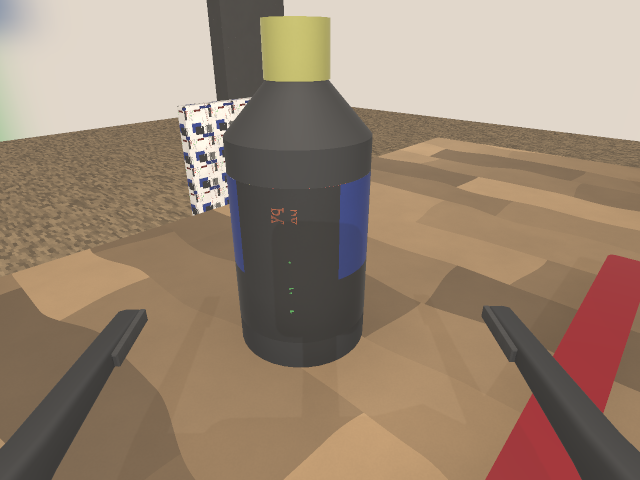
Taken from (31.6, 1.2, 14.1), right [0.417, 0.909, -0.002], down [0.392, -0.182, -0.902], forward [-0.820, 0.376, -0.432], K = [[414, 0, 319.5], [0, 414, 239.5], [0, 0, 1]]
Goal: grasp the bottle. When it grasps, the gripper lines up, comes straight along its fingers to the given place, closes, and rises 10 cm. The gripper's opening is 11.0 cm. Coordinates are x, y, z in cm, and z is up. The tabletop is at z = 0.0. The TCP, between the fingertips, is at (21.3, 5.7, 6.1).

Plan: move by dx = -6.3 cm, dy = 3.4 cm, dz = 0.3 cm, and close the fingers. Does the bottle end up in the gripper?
Yes.

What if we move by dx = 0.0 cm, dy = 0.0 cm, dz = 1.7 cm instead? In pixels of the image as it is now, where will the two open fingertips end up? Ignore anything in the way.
(136, 267) and (491, 264)

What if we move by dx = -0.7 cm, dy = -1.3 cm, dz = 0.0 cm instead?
(102, 311) and (435, 308)
